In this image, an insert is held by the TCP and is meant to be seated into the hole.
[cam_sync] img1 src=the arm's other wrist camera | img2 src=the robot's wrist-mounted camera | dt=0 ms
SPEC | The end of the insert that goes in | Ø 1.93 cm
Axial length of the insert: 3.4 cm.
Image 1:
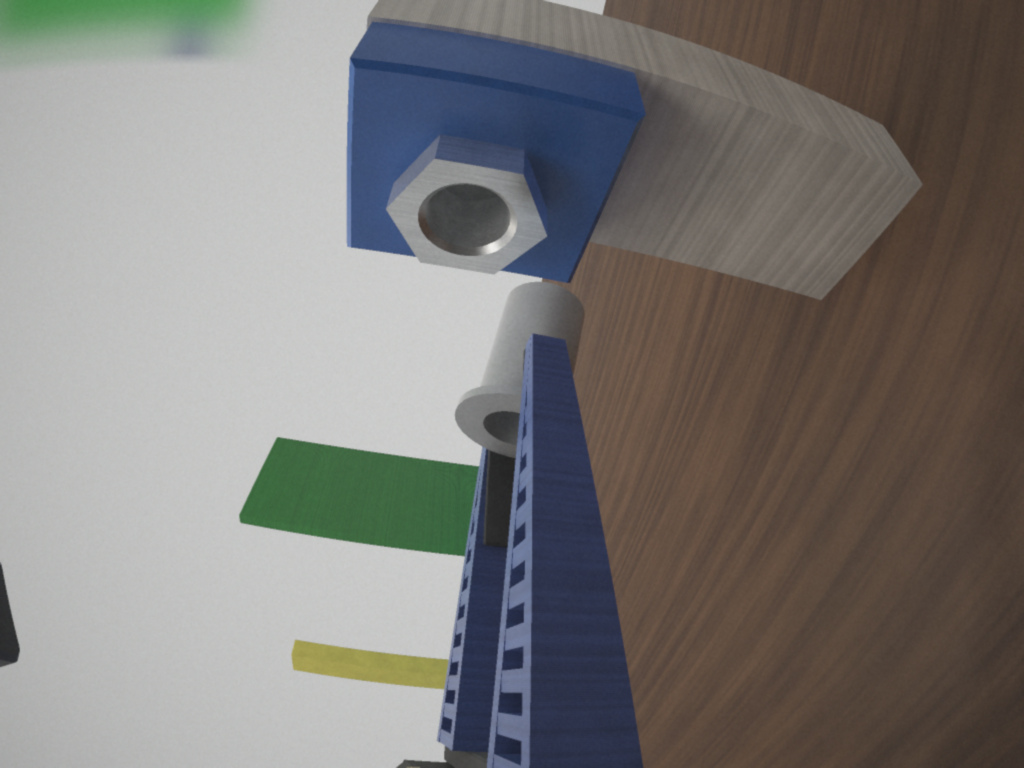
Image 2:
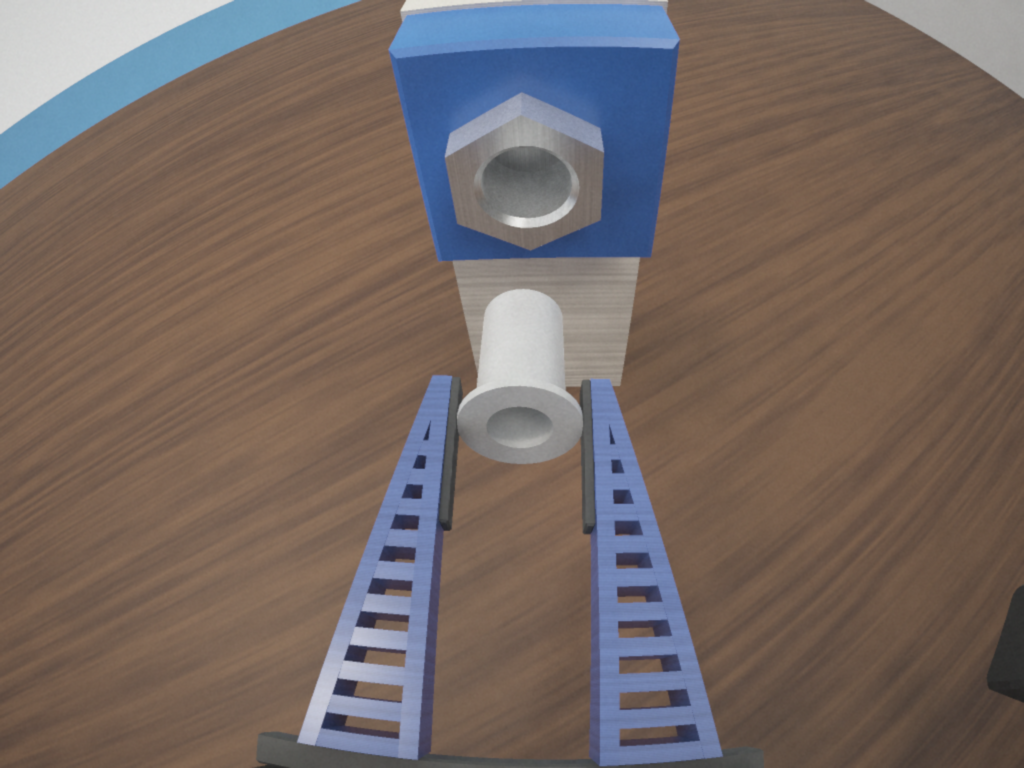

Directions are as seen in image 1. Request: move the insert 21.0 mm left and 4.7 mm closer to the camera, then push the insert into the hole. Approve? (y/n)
No. Tilt the insert's tail end 10.2° right and 2.2° farther from the camera, pivoting on its leading end. Then make that move, and push it straight in.
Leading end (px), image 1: x=545, y=310
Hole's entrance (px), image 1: x=467, y=221
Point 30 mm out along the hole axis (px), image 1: x=455, y=310
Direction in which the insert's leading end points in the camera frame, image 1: [0.21, -0.81, 0.55]
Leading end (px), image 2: x=523, y=320
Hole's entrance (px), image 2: x=526, y=188
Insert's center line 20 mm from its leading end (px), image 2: x=521, y=379
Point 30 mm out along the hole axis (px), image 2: x=524, y=277
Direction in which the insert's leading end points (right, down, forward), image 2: [0.04, -0.74, 0.67]
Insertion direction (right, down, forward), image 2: [0.03, -0.85, 0.53]
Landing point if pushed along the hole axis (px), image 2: x=525, y=250
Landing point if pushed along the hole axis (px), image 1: x=545, y=240

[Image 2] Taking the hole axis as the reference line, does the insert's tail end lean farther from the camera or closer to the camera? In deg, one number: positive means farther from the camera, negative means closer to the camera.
-10.4

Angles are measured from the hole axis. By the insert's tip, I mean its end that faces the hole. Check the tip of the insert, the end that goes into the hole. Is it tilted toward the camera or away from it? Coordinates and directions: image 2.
Away from it
